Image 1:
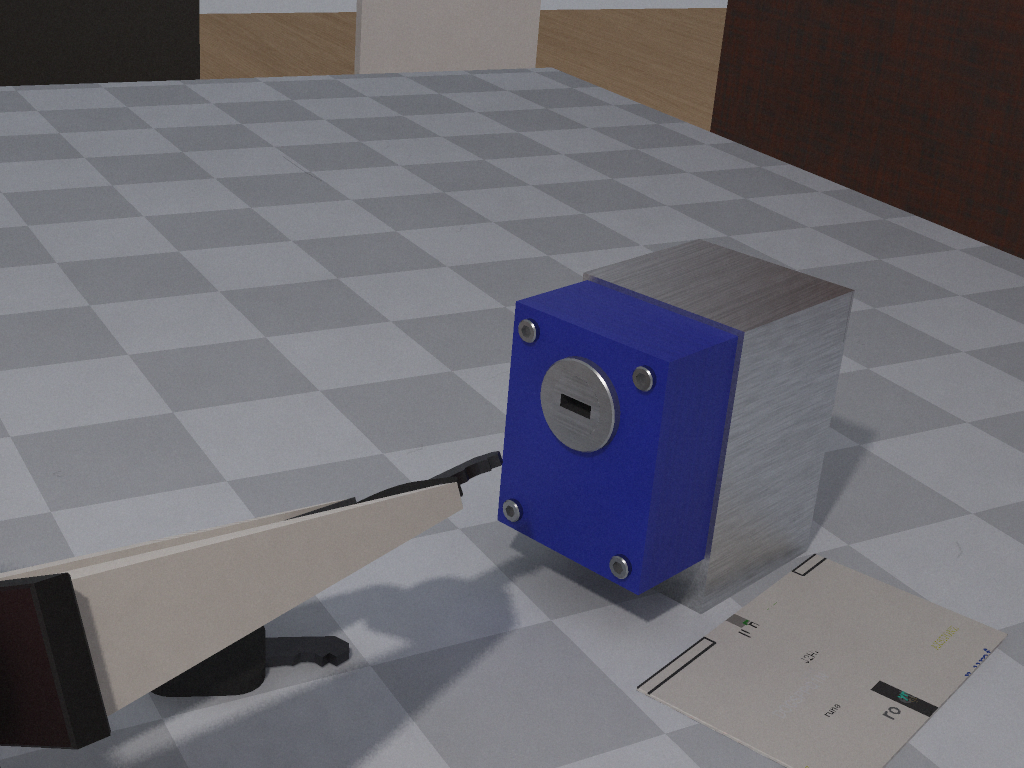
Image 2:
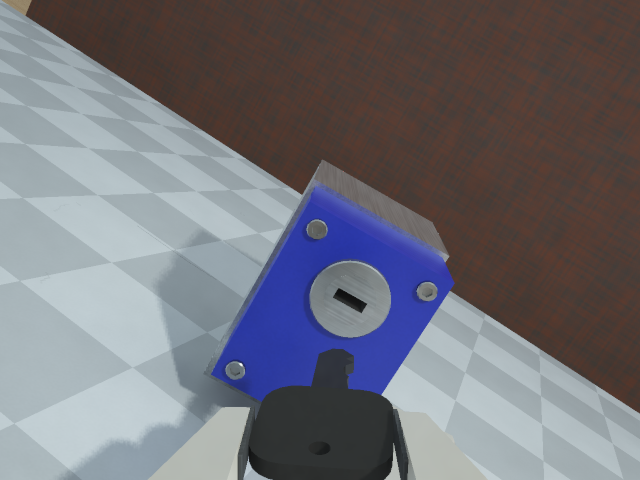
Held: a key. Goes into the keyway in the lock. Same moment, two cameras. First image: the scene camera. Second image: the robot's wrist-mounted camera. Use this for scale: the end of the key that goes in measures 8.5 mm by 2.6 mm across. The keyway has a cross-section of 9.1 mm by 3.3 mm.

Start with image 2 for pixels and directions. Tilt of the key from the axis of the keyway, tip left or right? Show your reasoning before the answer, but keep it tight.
Tip at [337, 353]
30 mm back along its center line: [325, 425]
If it were straight, that would be at [332, 417]
The difference has a component of 7.5 px left
At about 5.16 px/mm, that's 7.5 / 5.16 = 1.5 mm
Its rear end leans asin(1.5 / 30) = 3° that way, so its tip points right
So: Right
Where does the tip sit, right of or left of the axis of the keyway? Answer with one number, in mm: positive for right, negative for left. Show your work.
Tip at [337, 353], keyway at [350, 300]
Gap along the axis ≈ 25.4 mm
Pushed straight in, it lands at [340, 315]
Its miss has a component of 8.4 px left
Scale that way ≈ 3.64 px/mm
Offset = 8.4 / 3.64 = 2.3 mm
So: -2.3
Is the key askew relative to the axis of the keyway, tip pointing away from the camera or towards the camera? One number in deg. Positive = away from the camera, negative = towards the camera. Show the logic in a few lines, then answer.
Tip at [337, 353]
30 mm back along its center line: [325, 425]
If it were straight, that would be at [332, 417]
The difference has a component of 8.6 px away from the camera
At about 4.64 px/mm, that's 8.6 / 4.64 = 1.9 mm
Its rear end leans asin(1.9 / 30) = 4° that way, so its tip points towards the camera
So: -4
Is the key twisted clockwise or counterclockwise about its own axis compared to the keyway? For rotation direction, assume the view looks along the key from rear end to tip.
Counterclockwise
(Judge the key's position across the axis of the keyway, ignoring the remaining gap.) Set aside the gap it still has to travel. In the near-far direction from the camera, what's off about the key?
It's too far from the camera.
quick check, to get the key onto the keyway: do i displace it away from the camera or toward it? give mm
toward the camera, 4.6 mm
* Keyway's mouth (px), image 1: [575, 406]
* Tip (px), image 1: [497, 456]
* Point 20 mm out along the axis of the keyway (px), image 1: [516, 429]
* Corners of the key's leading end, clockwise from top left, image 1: [492, 451], [499, 450], [503, 462], [495, 463]
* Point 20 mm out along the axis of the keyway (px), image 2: [348, 327]
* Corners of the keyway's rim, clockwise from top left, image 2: [338, 287], [367, 303], [361, 313], [332, 297]
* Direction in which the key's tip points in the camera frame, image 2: [0.10, -0.30, 0.95]
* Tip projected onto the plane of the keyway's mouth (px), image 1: [573, 426]
